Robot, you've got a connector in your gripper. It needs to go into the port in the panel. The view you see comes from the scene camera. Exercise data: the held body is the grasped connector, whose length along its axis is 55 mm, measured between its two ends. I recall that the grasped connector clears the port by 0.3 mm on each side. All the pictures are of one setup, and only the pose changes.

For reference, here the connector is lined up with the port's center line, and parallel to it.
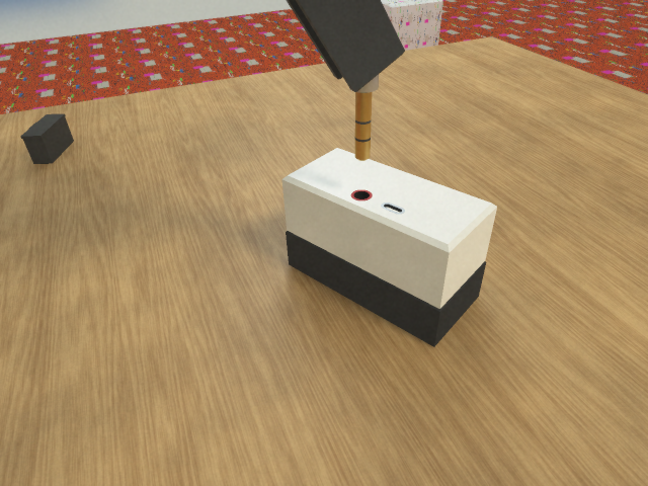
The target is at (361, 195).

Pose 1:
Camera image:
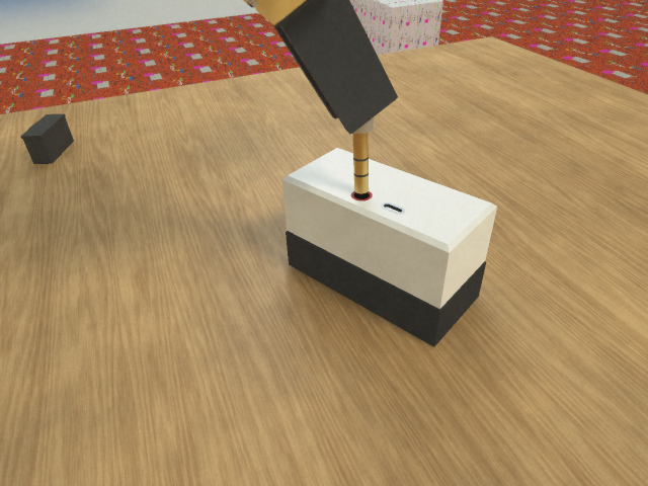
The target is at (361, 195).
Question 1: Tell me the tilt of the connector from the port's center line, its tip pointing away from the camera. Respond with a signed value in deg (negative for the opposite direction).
0

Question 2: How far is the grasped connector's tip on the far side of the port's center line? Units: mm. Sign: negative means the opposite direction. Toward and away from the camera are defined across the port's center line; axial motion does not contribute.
1.3
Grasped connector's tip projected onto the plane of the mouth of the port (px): (361, 193)
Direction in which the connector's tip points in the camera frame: [0.07, 0.80, 0.60]
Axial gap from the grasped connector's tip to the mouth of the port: 1.0 mm

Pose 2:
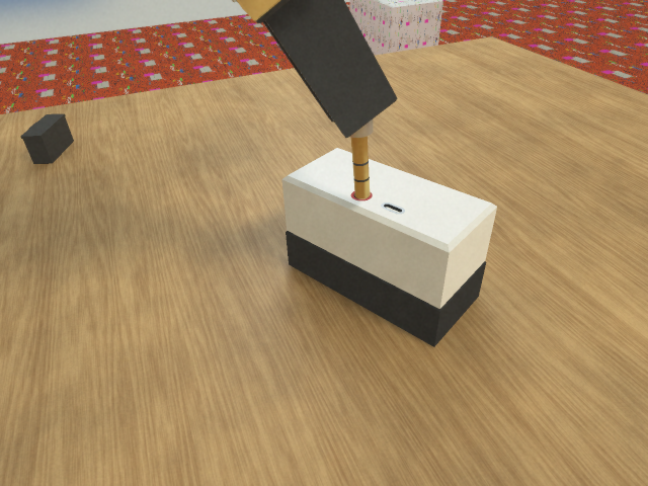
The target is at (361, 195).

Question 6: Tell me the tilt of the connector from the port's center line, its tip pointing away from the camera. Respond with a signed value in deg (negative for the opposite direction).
2

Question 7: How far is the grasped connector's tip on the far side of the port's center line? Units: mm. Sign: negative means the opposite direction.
-8.6
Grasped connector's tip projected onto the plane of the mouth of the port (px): (362, 205)
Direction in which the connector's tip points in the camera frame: [0.10, 0.78, 0.62]
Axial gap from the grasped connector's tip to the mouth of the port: 4.7 mm

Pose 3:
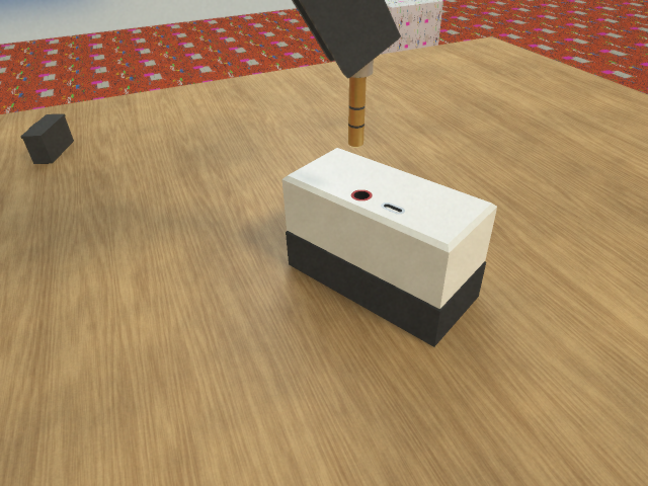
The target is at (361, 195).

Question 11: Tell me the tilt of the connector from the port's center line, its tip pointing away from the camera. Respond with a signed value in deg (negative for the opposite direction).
2

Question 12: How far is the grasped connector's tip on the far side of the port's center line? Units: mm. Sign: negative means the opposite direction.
-1.2
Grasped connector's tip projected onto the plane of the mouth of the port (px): (355, 196)
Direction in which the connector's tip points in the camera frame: [0.02, 0.77, 0.64]
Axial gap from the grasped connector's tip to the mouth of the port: 24.7 mm

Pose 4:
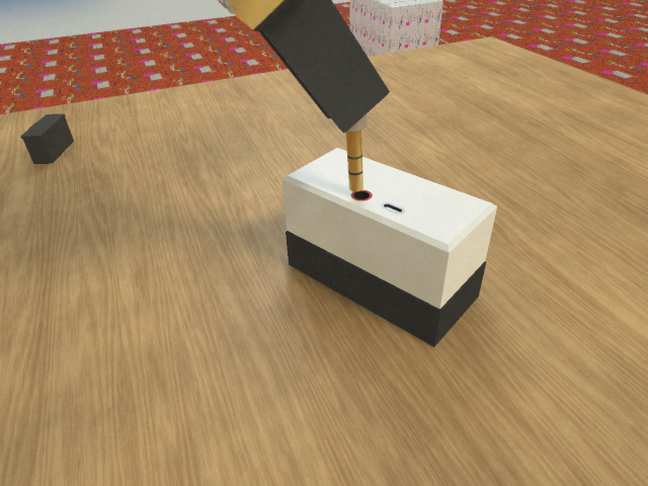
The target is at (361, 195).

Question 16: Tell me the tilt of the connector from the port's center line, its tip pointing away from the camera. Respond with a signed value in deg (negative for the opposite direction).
1
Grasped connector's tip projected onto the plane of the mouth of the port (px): (356, 195)
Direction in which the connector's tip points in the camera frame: [0.08, 0.79, 0.61]
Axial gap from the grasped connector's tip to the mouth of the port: 2.9 mm
